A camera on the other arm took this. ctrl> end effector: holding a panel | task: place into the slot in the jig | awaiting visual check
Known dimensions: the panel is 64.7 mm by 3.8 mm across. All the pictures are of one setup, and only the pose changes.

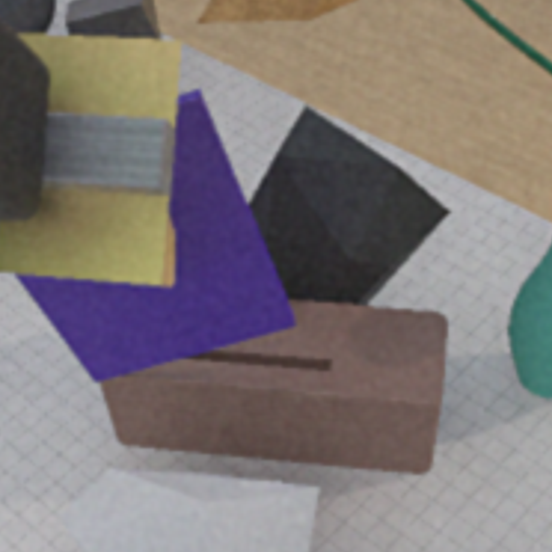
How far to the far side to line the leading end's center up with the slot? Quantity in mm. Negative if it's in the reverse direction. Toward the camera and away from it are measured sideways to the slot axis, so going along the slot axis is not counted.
3
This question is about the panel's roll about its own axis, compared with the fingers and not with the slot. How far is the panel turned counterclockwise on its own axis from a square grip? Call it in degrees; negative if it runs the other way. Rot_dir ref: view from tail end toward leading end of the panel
15
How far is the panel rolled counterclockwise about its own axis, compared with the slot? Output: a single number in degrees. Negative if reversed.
15
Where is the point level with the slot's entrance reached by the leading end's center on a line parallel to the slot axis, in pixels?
(196, 367)
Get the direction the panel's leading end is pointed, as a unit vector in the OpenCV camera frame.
[0.28, 0.51, 0.81]

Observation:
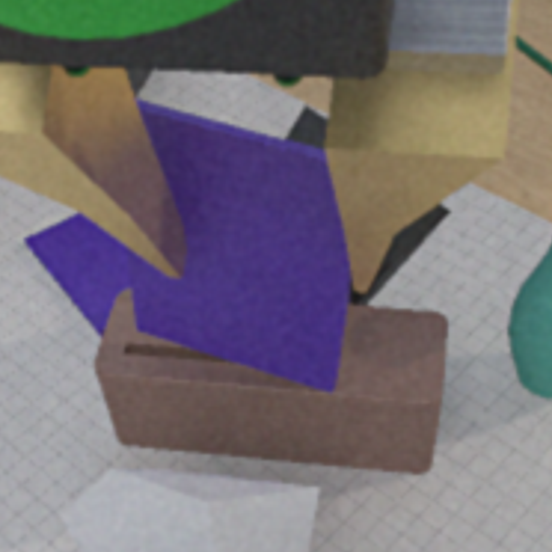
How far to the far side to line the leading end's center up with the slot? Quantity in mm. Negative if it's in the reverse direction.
4
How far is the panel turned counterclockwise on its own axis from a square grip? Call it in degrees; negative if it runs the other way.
-12
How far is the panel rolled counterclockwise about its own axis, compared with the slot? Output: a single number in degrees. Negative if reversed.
-12
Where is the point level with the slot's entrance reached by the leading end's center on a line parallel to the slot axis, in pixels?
(235, 364)
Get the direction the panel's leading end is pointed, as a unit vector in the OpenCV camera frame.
[-0.04, 0.56, 0.83]

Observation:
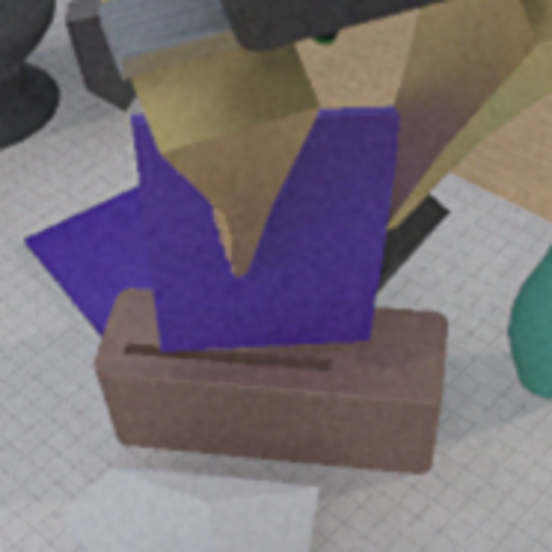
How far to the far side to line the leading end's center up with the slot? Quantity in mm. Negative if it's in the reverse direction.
-1
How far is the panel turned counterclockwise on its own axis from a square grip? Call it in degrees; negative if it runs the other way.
-17
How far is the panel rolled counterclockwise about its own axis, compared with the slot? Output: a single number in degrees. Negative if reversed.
14
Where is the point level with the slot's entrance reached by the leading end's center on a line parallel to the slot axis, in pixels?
(266, 348)
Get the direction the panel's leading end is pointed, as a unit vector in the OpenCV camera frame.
[-0.02, 0.55, 0.83]

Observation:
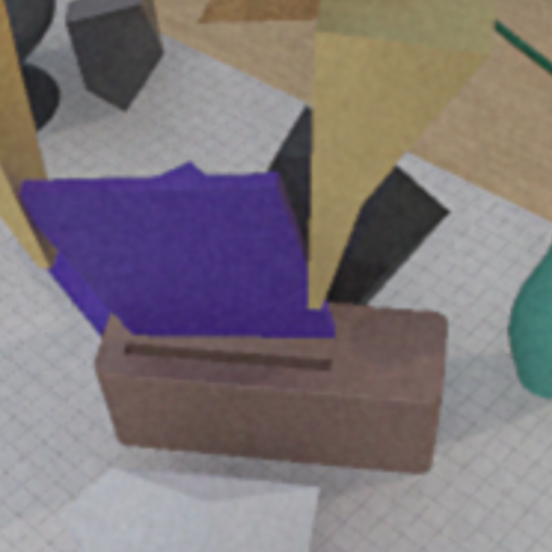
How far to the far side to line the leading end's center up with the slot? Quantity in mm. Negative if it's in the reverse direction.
-4
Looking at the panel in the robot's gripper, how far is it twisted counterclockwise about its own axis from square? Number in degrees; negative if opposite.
3
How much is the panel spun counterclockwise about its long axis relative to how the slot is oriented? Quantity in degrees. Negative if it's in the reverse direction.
0
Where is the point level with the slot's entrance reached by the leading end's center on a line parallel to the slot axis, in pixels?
(233, 347)
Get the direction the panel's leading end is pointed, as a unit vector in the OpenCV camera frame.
[0.21, 0.27, 0.94]

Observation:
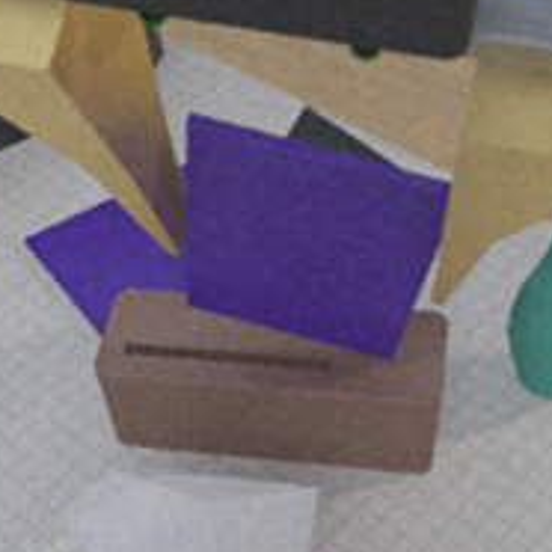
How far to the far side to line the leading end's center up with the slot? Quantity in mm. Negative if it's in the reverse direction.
-3
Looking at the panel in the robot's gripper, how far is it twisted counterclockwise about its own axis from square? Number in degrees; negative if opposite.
0
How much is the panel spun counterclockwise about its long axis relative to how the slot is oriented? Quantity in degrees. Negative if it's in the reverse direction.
-5
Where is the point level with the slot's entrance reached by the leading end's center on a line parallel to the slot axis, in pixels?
(291, 343)
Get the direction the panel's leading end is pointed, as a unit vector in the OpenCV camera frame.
[-0.09, 0.34, 0.94]

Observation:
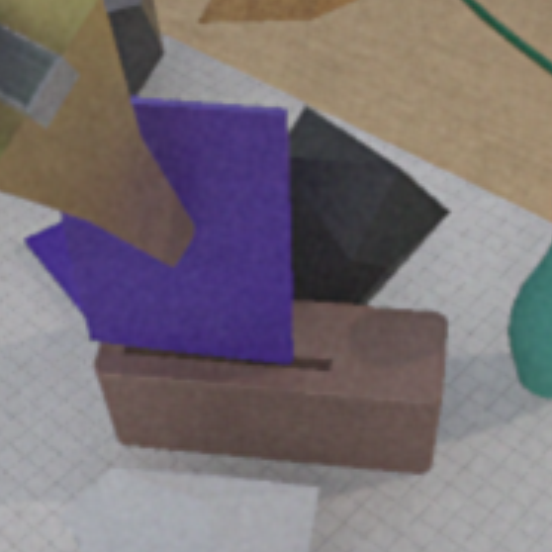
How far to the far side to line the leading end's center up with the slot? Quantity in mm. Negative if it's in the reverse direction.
-4
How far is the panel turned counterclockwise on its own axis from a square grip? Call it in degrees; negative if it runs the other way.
28
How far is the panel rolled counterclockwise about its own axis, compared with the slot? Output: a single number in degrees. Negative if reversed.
-2
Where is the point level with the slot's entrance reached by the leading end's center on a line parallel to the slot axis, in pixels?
(191, 352)
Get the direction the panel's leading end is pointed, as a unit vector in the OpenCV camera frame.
[0.03, 0.66, 0.75]

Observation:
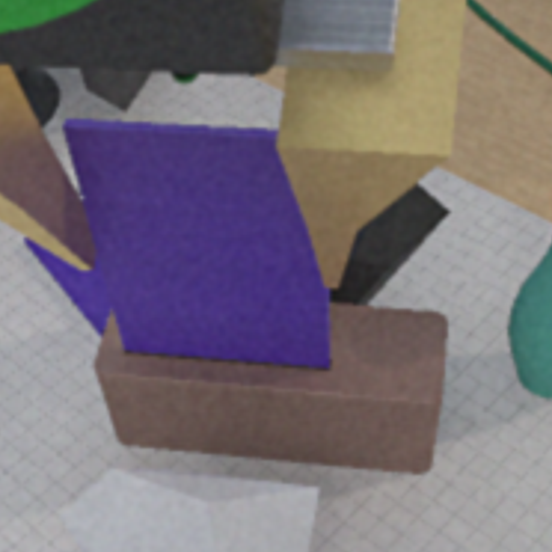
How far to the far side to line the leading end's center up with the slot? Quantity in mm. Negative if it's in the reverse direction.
0
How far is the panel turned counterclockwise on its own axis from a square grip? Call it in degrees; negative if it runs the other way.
0
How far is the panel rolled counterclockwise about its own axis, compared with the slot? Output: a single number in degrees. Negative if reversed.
0
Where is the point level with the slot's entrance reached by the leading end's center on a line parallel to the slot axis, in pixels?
(226, 356)
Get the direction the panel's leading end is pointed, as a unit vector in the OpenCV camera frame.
[0.05, 0.56, 0.82]

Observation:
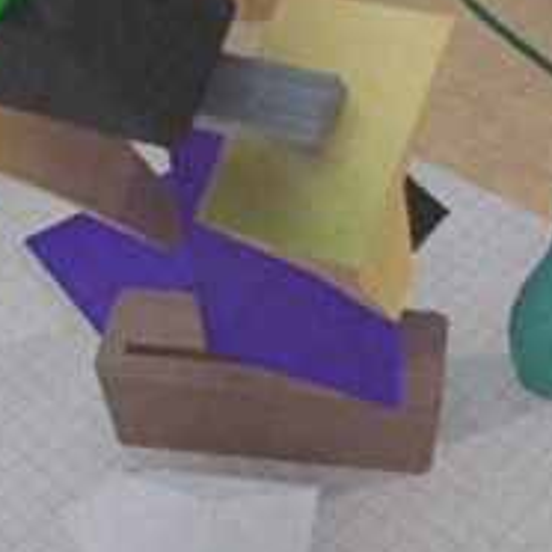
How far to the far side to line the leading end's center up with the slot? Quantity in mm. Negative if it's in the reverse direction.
16
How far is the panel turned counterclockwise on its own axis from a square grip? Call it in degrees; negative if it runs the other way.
0
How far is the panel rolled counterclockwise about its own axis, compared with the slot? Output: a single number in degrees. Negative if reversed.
-21
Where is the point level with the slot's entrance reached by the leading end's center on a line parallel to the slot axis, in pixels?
(300, 388)
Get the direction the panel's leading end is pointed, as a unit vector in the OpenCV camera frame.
[0.10, 0.68, 0.73]
